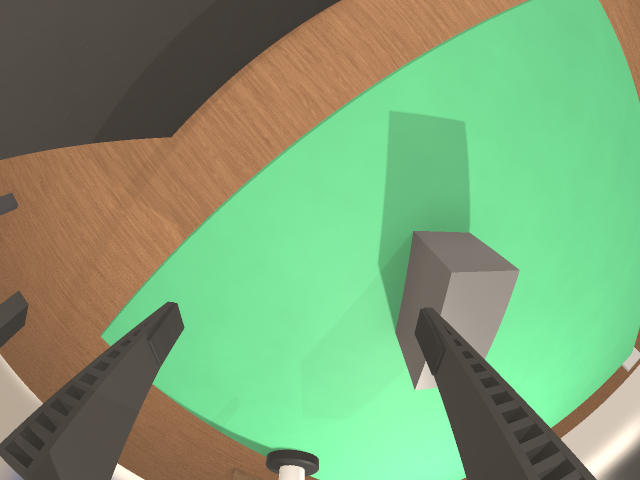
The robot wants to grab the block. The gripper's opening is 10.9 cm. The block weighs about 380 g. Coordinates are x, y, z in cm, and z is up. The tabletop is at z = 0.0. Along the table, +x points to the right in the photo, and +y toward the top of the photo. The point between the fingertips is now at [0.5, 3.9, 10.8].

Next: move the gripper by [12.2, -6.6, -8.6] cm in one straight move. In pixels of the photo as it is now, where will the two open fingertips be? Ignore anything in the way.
[388, 319] and [493, 311]

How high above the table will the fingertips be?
2.2 cm

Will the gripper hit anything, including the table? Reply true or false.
true
